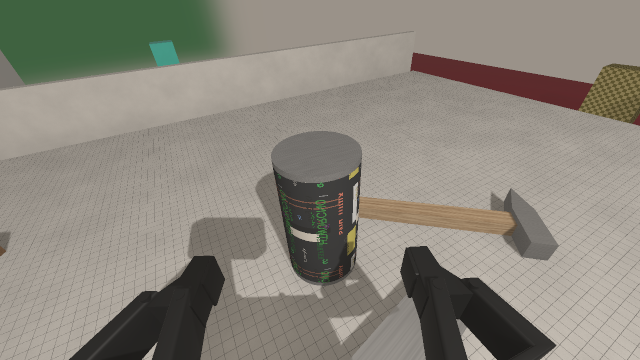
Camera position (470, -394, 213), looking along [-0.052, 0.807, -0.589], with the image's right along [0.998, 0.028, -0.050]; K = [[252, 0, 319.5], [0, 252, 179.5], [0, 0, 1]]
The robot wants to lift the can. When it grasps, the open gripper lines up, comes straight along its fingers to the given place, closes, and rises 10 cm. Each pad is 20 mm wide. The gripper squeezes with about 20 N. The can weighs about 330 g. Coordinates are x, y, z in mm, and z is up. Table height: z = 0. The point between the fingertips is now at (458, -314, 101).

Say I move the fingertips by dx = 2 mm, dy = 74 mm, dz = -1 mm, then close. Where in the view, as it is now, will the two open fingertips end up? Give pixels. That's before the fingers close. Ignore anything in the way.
(257, 183) and (382, 177)

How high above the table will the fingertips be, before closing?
100 mm

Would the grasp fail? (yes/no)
no

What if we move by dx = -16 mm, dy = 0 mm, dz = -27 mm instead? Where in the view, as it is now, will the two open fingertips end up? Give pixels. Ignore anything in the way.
(206, 295) and (367, 288)

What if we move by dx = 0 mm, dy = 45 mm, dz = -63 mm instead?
(261, 265) and (378, 260)

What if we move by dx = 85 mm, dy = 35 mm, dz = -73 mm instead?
(367, 284) and (488, 279)

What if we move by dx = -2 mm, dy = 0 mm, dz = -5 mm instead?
(218, 273) and (396, 265)
